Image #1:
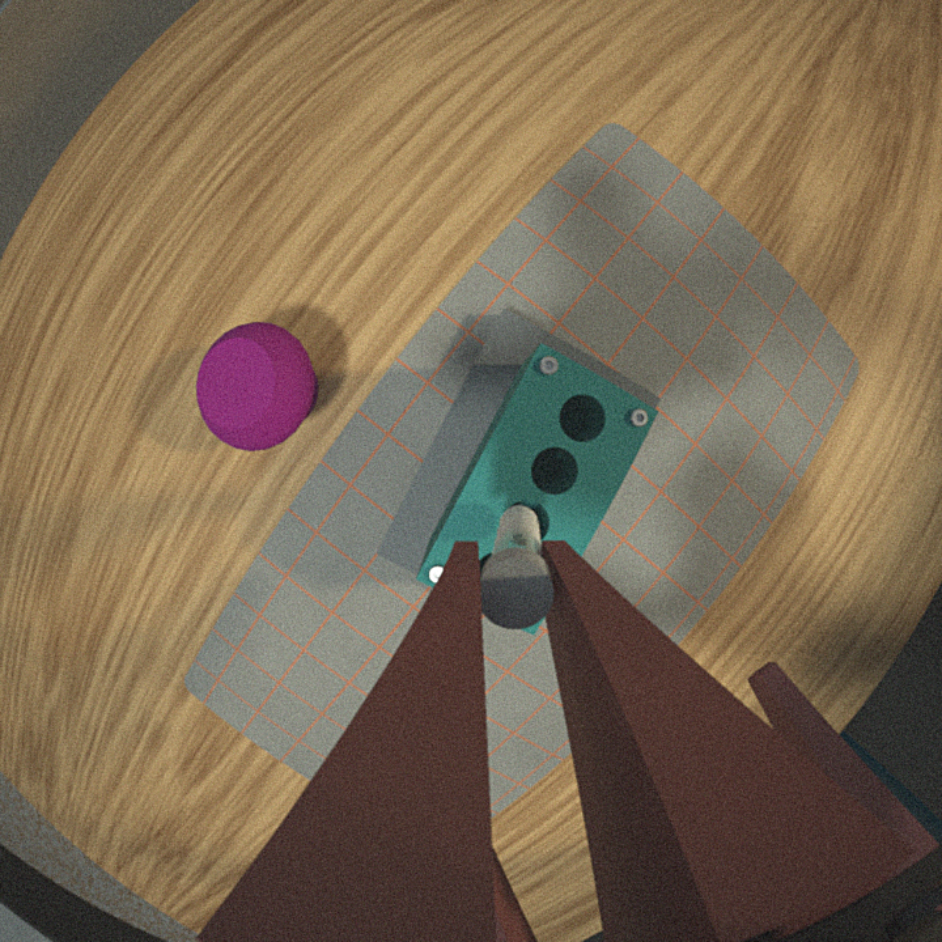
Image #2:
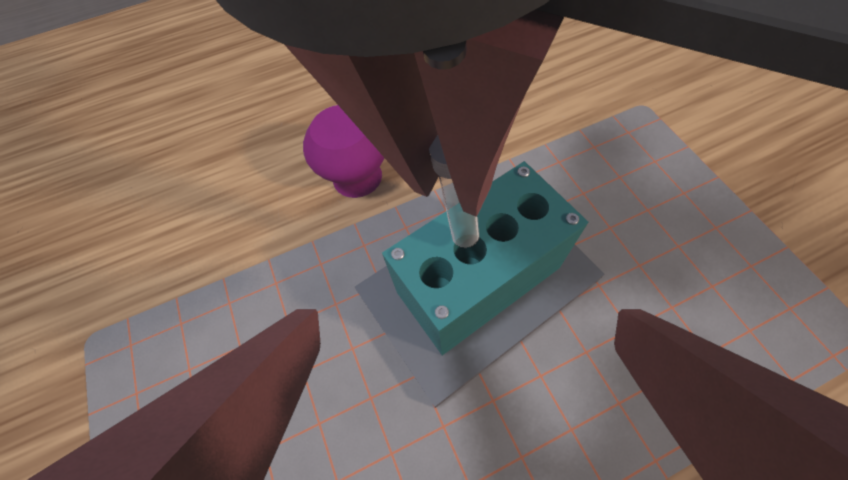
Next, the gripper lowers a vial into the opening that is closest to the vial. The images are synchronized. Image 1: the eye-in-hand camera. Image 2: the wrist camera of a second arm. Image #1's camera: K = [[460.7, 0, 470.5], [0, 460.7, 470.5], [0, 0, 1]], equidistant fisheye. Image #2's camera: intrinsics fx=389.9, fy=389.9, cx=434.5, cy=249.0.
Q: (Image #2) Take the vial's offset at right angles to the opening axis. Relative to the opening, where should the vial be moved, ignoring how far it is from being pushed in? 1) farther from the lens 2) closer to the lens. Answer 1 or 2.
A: 2
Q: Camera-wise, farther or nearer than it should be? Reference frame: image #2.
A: Farther
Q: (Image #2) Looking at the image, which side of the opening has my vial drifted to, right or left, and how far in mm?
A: Left, 2.4 mm
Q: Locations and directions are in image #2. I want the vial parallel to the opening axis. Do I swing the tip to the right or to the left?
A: left
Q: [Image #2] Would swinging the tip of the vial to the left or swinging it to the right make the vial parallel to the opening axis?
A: left
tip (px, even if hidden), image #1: (518, 524)
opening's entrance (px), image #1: (526, 523)
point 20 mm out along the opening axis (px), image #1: (534, 539)
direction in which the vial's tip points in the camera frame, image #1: [0.11, -0.12, 0.99]
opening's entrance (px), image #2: (470, 249)
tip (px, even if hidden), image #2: (465, 236)
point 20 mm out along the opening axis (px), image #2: (472, 227)
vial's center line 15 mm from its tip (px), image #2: (462, 218)
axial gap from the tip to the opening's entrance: 0.73 cm
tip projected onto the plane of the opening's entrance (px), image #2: (465, 244)
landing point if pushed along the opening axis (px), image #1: (516, 519)
